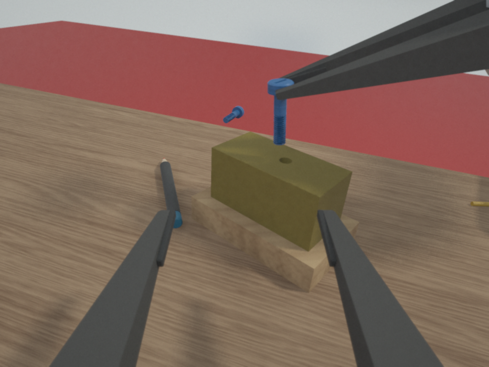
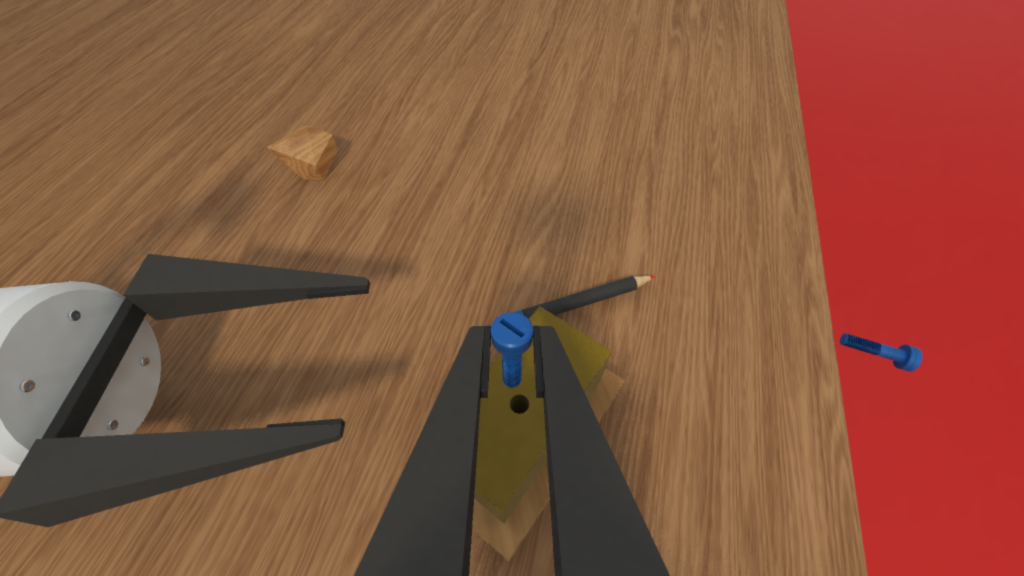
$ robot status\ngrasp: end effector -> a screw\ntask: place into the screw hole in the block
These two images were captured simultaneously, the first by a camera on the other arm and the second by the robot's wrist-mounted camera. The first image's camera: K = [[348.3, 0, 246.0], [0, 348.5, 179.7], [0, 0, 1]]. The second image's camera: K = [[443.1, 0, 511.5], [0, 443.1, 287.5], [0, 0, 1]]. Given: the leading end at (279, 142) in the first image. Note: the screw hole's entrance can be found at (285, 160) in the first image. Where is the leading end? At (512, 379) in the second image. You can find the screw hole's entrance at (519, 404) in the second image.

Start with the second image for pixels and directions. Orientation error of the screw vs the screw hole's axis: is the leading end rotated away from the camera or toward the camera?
toward
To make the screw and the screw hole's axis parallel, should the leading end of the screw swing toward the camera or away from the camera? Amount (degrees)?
5.5° away
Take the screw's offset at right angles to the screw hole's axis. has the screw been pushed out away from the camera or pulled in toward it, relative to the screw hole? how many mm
pushed out away from the camera, 6 mm
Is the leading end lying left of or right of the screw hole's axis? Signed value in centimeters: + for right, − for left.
-0.3
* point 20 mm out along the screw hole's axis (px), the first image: (289, 132)
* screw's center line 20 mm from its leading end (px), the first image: (280, 112)
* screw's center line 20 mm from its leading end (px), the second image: (512, 355)
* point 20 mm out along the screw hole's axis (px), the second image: (519, 387)
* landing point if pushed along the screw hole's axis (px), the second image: (512, 391)
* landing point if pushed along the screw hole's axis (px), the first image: (277, 162)
